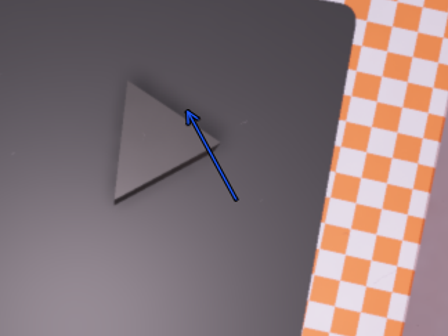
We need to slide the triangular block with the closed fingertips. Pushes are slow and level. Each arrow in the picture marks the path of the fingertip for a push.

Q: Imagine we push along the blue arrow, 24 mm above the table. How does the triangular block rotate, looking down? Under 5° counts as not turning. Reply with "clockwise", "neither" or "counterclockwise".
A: counterclockwise

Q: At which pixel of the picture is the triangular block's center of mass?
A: [152, 145]
